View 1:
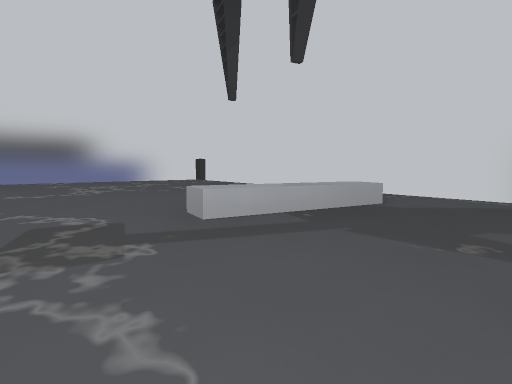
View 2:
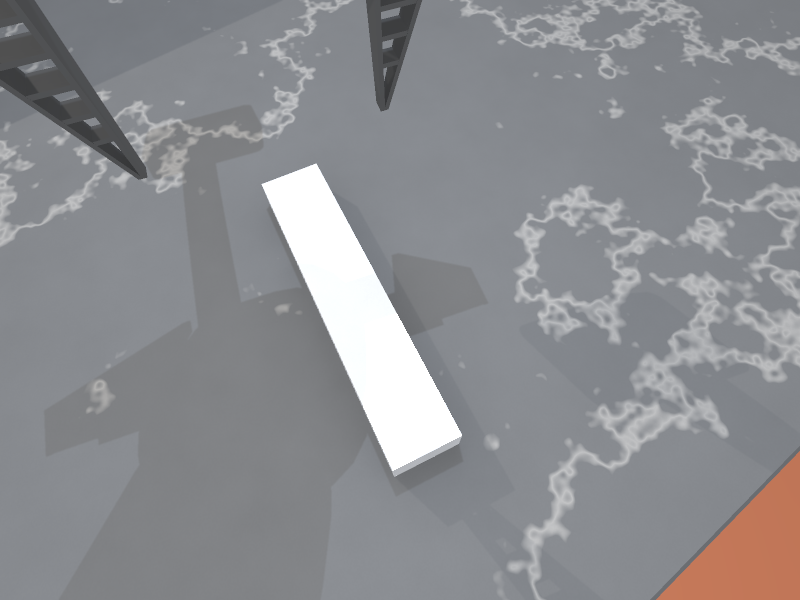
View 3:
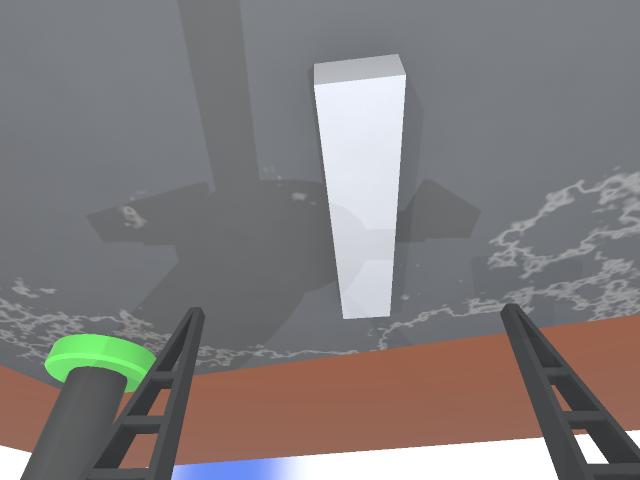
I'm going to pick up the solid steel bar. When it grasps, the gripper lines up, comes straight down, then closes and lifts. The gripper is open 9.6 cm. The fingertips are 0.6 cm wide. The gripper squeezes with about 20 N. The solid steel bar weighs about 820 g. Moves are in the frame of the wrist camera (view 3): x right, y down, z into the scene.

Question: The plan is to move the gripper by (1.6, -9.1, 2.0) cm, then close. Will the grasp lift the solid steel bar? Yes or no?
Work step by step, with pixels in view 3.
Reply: Open fingertips: (263, 59) and (518, 56)
Their height above the table: 0.6 cm
Way in: clear.
The fingers overlap it by 1.2 cm from their tips.
They only catch its edge, so the first finger pushes it aside.
Answer: No
